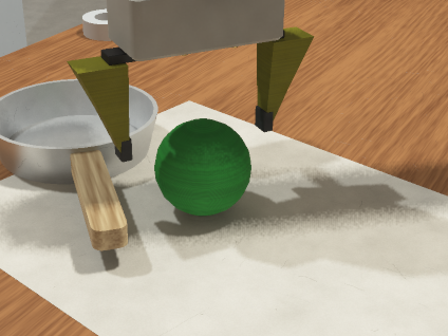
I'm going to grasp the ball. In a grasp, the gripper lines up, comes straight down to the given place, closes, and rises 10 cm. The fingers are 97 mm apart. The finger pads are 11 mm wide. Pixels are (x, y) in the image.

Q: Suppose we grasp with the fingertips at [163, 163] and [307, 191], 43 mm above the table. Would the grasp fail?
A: Yes.
